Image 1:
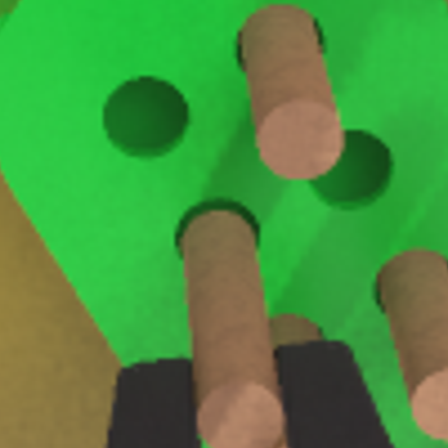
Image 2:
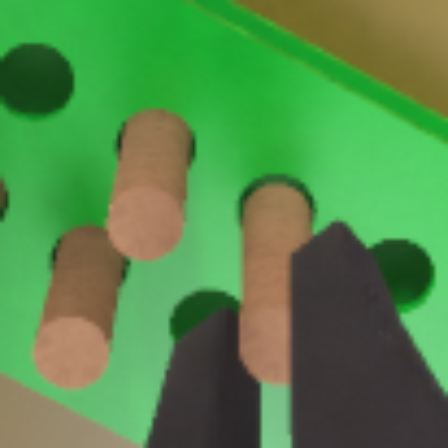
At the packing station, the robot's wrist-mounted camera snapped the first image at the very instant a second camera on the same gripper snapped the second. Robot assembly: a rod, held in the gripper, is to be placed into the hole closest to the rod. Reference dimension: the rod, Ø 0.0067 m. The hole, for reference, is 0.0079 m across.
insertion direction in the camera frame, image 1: [0.05, -0.42, 0.91]
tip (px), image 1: (218, 244)
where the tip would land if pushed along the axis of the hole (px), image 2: (276, 212)
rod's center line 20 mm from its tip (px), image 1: (230, 343)
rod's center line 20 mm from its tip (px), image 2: (278, 289)
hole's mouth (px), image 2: (276, 212)
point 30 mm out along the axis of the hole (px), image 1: (234, 389)
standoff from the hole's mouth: 2 mm
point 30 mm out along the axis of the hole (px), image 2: (282, 326)
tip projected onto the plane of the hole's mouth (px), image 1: (217, 237)
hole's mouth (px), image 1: (217, 237)
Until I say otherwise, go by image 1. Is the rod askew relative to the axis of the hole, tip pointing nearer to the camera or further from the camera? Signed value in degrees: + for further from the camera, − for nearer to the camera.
0
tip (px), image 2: (276, 217)
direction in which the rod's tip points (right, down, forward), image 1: [0.04, -0.42, 0.90]
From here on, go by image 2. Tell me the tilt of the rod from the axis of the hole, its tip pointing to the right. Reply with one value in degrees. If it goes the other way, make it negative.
1
